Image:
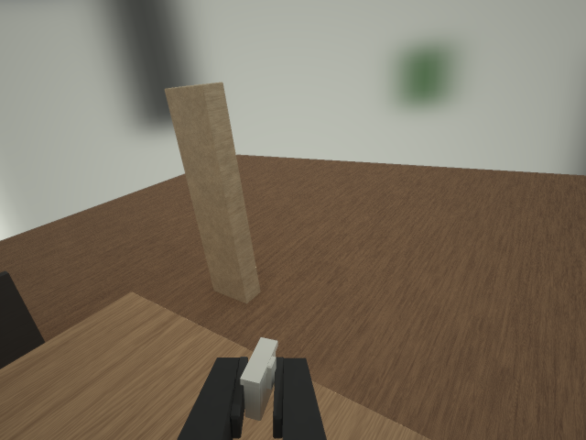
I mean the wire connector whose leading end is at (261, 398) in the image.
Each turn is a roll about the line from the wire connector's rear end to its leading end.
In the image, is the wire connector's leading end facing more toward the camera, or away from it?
away
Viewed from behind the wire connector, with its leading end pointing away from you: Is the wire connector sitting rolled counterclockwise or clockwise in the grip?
clockwise
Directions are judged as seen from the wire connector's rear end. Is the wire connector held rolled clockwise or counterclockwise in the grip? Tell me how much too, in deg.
clockwise, 16°
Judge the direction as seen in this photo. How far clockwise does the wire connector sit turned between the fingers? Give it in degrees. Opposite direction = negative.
16
